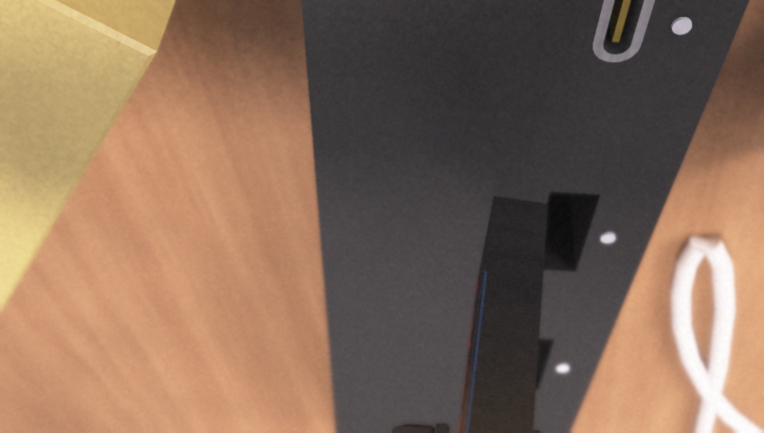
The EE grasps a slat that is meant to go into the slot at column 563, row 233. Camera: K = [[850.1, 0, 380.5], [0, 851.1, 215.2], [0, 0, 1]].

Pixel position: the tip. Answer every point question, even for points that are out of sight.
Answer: (510, 243)
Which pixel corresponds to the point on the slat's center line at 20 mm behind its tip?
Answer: (495, 389)
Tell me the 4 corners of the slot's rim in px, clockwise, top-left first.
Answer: (549, 191), (600, 194), (576, 271), (530, 269)
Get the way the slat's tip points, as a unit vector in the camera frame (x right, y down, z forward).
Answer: [0.17, -0.76, 0.63]
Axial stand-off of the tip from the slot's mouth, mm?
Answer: 10.9 mm
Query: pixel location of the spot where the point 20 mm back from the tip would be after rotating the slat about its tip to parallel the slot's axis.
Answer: (515, 392)
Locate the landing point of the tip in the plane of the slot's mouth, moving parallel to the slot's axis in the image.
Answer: (507, 177)
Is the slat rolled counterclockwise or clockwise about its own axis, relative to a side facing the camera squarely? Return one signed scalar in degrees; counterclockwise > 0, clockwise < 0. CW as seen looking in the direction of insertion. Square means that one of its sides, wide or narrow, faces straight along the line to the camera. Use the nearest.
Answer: -4.8
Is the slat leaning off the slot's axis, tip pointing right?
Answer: yes
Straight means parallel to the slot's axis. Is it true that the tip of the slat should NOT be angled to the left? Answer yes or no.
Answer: no
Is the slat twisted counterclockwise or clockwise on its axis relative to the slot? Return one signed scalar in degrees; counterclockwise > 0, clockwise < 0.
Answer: -1.1
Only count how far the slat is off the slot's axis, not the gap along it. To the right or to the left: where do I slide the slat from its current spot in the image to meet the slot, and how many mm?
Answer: To the right, 6.9 mm
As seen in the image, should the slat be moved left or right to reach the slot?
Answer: Right
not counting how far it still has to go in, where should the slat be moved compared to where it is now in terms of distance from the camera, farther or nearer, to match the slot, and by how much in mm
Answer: farther, 12.5 mm
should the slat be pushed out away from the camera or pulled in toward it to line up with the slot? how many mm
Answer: pushed out away from the camera, 12.5 mm
